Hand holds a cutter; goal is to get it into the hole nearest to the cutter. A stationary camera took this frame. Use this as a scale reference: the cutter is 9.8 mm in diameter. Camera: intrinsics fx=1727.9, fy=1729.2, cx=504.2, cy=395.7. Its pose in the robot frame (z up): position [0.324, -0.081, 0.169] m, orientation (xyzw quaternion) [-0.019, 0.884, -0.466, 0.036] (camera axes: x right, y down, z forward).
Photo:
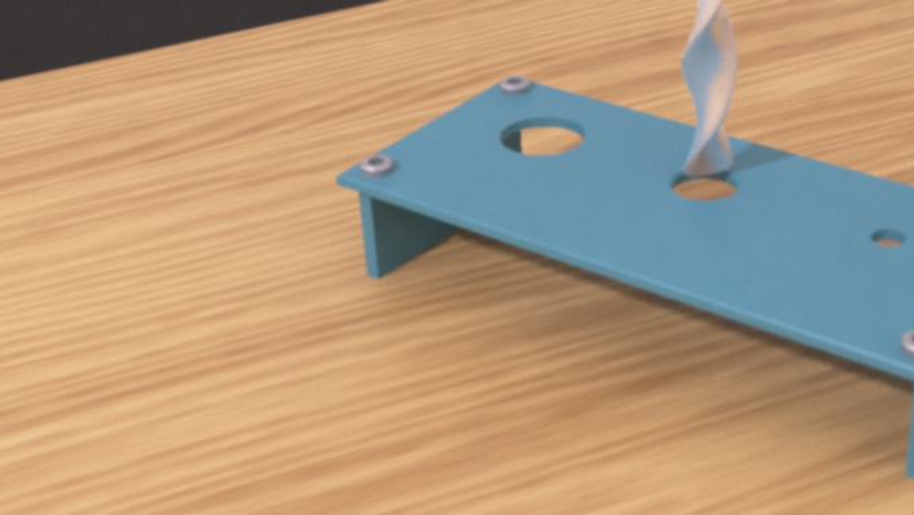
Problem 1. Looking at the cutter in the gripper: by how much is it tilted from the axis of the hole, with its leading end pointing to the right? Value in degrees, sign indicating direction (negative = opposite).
0
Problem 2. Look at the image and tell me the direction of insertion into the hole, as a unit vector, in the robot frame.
[0.00, 0.00, -1.00]
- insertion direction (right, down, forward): [0.05, 0.83, 0.56]
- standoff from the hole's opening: 1.6 mm
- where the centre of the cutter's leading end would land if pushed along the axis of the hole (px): (707, 174)
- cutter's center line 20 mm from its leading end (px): (709, 74)
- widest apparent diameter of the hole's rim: 65 px
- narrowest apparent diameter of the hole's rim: 30 px
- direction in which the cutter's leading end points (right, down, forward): [0.07, 0.72, 0.69]
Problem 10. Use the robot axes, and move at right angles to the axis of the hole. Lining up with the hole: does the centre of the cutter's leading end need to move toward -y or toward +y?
+y
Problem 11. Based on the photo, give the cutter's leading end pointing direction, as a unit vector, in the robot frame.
[-0.01, -0.17, -0.99]
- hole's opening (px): (704, 183)
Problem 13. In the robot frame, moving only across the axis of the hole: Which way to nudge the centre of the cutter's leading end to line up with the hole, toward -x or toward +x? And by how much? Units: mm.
0.7 mm +x
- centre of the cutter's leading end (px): (707, 166)
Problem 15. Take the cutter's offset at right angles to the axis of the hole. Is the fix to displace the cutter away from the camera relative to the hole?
No
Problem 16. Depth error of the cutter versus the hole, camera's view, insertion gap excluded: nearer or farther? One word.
farther
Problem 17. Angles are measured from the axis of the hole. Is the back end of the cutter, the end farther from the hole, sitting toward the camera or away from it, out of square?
Toward the camera
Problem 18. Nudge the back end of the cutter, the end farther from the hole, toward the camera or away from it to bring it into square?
Away from it
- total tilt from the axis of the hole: 10 degrees
